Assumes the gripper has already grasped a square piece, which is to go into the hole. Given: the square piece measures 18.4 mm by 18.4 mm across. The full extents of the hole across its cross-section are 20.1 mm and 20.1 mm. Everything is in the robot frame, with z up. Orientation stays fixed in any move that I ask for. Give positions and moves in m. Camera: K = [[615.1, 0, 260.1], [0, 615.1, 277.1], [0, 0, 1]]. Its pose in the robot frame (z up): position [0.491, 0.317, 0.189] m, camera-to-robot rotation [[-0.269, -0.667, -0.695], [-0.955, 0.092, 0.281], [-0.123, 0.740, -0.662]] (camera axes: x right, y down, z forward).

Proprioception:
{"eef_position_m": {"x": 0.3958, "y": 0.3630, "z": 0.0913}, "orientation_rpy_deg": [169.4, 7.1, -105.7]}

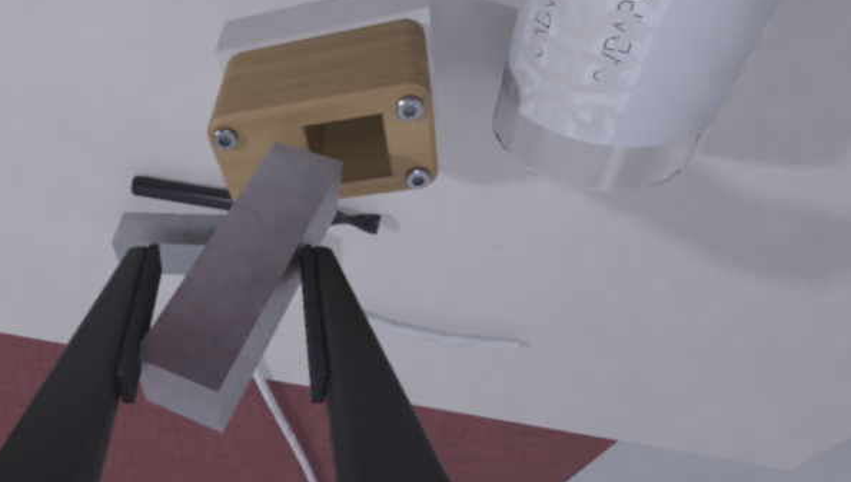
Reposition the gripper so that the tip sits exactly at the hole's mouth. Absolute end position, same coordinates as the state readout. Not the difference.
{"x": 0.3964, "y": 0.3520, "z": 0.0840}
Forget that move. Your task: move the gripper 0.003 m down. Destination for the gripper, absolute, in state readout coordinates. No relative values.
{"x": 0.3958, "y": 0.3630, "z": 0.0883}
